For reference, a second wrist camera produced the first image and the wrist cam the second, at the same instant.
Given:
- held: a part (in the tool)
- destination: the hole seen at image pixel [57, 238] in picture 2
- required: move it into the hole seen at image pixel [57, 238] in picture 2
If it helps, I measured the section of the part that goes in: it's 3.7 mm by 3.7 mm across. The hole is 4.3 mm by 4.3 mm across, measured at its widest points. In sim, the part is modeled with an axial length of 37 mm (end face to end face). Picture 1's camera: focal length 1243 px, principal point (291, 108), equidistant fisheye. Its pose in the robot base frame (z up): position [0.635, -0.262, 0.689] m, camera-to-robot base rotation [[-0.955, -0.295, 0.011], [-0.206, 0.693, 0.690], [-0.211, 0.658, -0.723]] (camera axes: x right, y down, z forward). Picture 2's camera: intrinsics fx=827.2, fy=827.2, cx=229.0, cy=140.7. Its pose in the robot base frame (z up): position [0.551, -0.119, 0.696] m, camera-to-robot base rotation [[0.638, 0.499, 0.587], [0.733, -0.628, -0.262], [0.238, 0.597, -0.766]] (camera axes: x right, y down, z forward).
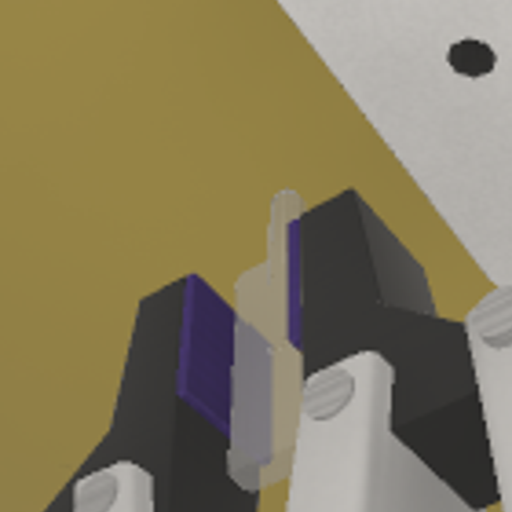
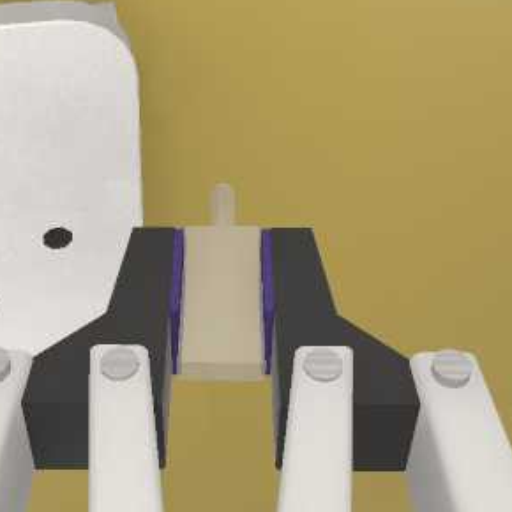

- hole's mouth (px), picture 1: (471, 58)
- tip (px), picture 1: (288, 197)
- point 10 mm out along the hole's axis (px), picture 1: (460, 126)
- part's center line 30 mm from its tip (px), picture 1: (287, 404)
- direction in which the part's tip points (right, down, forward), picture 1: [0.00, -0.59, 0.81]
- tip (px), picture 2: (222, 189)
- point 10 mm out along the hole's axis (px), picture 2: (62, 282)
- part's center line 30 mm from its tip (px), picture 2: (221, 330)
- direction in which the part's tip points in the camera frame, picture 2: [0.00, -0.59, 0.81]
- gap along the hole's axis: 2 mm
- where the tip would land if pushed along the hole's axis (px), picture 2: (220, 182)
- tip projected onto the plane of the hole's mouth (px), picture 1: (291, 185)
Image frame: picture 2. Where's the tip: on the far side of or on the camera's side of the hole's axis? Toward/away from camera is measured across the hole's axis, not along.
camera's side
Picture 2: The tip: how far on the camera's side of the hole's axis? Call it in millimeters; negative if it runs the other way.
4
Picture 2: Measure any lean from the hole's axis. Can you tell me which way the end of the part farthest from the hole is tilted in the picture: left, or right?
Left
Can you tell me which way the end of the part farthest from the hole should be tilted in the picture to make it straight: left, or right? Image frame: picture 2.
Right
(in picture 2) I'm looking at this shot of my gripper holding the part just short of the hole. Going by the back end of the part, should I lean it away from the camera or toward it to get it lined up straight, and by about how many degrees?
Away from the camera, 4°
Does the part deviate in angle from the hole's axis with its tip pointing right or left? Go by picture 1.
left
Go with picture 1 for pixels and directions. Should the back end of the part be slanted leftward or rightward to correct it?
It should be slanted leftward.
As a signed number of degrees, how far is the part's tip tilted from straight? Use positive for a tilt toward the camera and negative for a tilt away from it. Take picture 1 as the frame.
-8°
